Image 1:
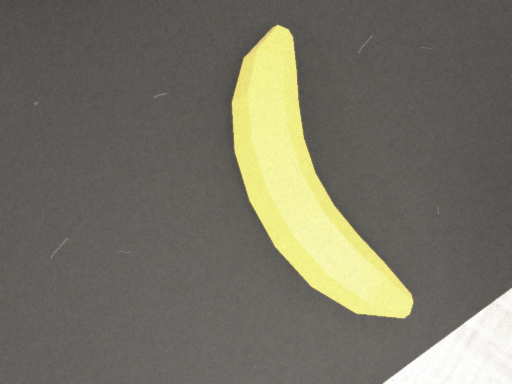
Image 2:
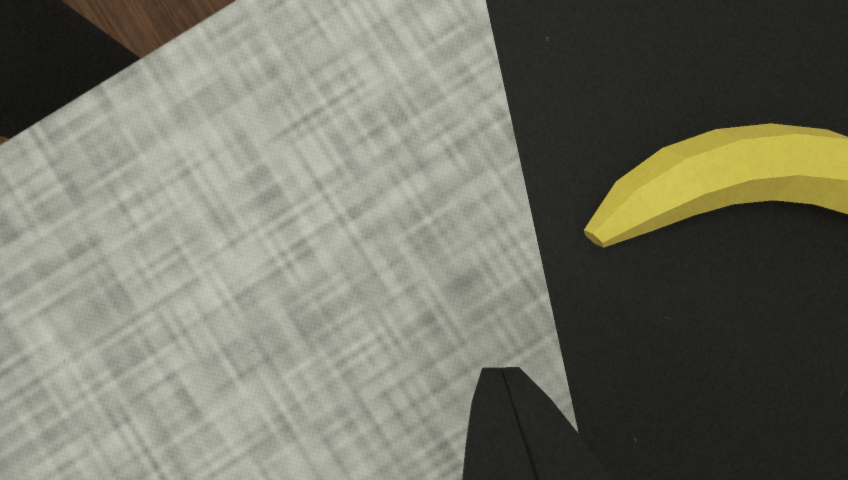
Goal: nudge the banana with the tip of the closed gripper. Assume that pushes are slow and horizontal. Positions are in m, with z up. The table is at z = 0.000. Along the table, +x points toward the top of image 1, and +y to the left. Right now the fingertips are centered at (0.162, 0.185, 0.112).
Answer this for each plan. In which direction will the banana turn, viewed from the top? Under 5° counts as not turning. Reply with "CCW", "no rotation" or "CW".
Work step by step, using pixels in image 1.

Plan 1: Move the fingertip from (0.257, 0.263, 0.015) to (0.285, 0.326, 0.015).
Center of mass: (297, 180)
Path: (369, 189) to (237, 132)
Looking along the push, its line passes 0.010 m right of the center of mass.
Pushing on the right turns it counterclockwise.
Answer: CCW
